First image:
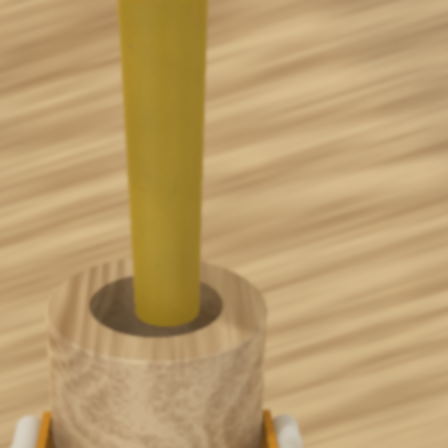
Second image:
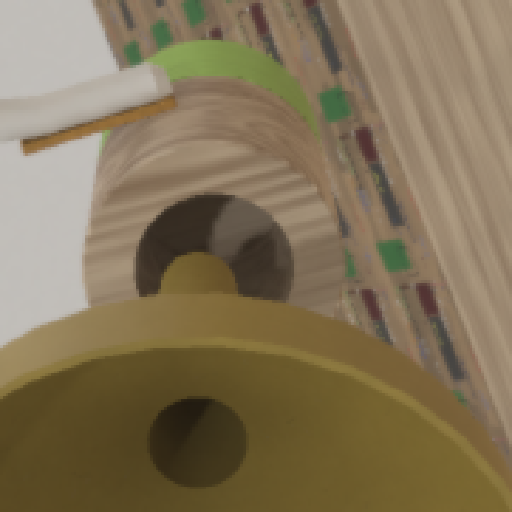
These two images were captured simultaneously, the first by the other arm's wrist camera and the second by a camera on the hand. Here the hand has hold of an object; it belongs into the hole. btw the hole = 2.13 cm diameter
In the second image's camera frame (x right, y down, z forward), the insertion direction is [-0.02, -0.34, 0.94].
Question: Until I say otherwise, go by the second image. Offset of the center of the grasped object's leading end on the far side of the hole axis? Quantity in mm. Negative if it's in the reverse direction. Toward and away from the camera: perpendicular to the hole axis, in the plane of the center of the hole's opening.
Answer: 2
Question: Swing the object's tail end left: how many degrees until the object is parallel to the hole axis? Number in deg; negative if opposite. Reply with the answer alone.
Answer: 0
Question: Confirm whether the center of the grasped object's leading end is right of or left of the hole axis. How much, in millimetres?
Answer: Left, 2 mm
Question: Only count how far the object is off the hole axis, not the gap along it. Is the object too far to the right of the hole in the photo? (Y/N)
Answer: N
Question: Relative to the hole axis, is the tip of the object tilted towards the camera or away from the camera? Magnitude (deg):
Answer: Away, 1°
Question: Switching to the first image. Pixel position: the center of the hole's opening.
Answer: (156, 303)
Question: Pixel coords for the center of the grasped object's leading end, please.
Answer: (167, 310)
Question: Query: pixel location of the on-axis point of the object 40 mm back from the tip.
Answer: (163, 59)
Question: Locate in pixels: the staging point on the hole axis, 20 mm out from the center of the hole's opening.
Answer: (155, 186)
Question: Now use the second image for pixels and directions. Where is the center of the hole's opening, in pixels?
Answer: (214, 270)
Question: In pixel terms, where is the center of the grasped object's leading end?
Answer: (198, 287)
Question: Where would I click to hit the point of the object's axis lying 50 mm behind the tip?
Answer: (197, 446)
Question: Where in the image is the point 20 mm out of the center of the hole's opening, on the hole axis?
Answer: (215, 326)
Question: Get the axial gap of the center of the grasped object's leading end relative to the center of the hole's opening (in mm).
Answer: 0 mm
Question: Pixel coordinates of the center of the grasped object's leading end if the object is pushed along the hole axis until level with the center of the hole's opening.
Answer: (198, 286)
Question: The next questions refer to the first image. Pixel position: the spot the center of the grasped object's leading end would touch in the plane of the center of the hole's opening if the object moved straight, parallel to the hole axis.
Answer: (167, 311)
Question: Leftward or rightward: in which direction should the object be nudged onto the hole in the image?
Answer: Leftward
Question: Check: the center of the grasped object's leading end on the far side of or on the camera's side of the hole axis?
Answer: Camera's side
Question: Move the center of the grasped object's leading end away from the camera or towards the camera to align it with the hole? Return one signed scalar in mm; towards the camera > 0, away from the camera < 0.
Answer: -3
